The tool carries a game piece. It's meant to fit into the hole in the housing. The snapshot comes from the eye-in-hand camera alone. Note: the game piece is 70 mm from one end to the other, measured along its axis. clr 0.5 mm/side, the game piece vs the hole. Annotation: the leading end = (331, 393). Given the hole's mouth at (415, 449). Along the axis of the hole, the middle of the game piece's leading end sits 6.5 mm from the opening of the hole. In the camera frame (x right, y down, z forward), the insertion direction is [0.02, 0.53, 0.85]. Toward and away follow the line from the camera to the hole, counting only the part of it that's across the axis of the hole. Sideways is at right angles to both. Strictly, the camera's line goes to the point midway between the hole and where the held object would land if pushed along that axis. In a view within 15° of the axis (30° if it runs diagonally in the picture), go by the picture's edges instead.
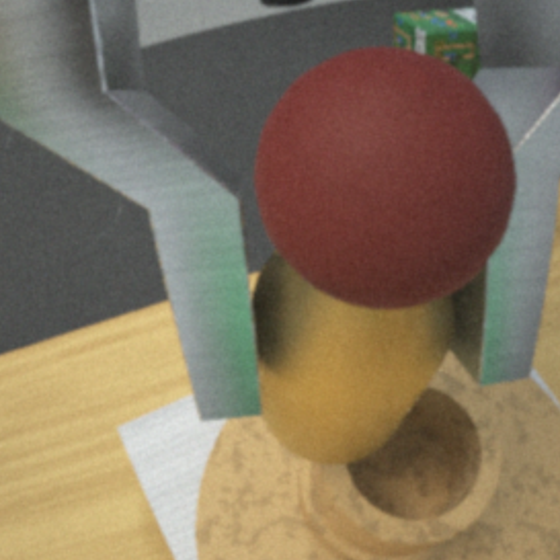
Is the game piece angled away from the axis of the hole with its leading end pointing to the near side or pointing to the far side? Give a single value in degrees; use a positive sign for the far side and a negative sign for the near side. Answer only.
4

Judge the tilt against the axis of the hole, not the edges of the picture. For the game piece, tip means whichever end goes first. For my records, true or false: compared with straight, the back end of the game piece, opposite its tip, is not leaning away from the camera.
True

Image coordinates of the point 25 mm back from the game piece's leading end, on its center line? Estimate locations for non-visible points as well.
(347, 335)

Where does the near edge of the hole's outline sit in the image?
(381, 511)

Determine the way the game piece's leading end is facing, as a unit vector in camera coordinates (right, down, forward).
[0.06, 0.48, 0.88]

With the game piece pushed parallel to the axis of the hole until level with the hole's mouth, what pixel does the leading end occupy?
(327, 406)
